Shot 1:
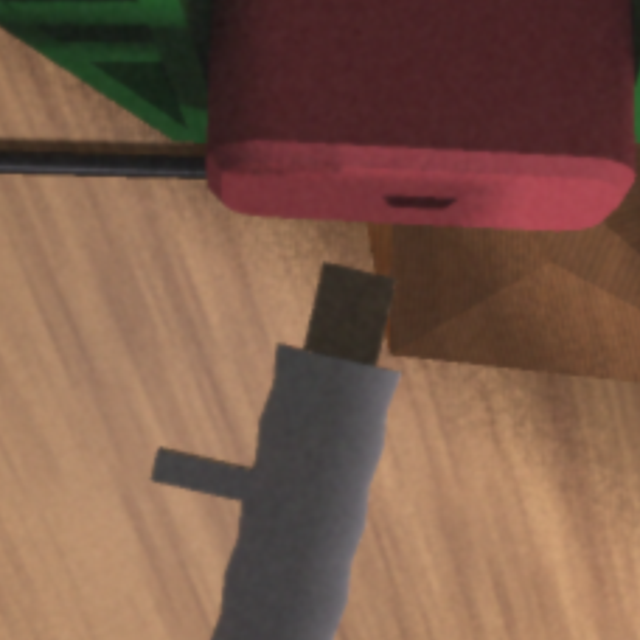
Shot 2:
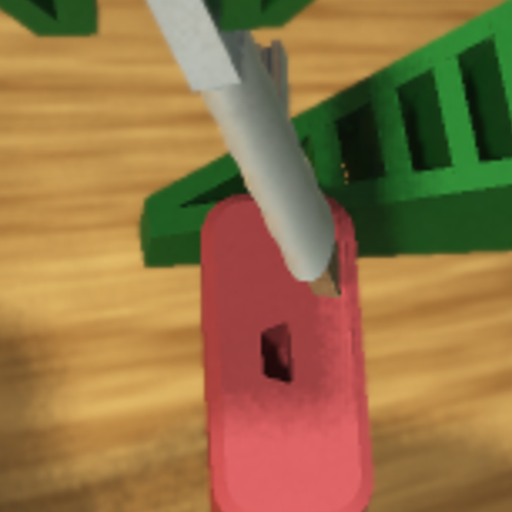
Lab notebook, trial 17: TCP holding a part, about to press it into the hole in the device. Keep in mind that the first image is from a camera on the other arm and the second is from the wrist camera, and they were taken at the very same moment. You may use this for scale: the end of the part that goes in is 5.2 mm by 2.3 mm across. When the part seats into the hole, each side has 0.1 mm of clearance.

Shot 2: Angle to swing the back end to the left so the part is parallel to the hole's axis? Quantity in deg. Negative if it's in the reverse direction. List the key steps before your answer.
Leading end at (326, 273)
30 mm back along its center line: (220, 52)
If it were straight, that would be at (354, 109)
The difference has a component of 142.2 px to the left
At about 14.67 px/mm, that's 142.2 / 14.67 = 9.7 mm
Its back end leans asin(9.7 / 30) = 19° that way, so its leading end points to the right
Answer: -19
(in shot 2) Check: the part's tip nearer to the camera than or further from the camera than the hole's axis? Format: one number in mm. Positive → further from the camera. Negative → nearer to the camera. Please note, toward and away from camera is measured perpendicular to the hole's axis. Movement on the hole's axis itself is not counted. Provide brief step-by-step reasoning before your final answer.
Shot 2: leading end at (326, 273), hole at (276, 353)
Shot 1: leading end at (359, 270), hole at (418, 202)
Let g be the gap along the axis, d the offset away from shot 2's camera, and s the offset to the right in shot 2
s ≈ 3.1 mm
In shot 2 it looks 6.9 mm out along the axis: 0.33 g + 0.94 d - 0.03 s = 6.9
In shot 1 it looks 4.6 mm out along the axis: 0.94 g - 0.1 d - 0.32 s = 4.6
Solving: g = 6.5 mm, d = 5.2 mm
Answer: 5.2
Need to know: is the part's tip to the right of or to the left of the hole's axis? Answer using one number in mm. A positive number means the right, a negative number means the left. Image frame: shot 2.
3.1
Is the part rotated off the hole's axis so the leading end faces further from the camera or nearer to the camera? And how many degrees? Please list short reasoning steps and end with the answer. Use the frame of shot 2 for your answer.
Leading end at (326, 273)
30 mm back along its center line: (220, 52)
If it were straight, that would be at (354, 109)
The difference has a component of 51.4 px further from the camera
At about 13.22 px/mm, that's 51.4 / 13.22 = 3.9 mm
Its back end leans asin(3.9 / 30) = 7° that way, so its leading end points nearer to the camera
Answer: nearer, 7°
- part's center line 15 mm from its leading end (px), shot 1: (310, 480)
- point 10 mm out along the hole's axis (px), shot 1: (416, 336)
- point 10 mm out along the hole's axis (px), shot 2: (281, 311)
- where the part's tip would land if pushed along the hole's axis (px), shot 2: (321, 302)
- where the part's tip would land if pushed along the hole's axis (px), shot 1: (361, 179)
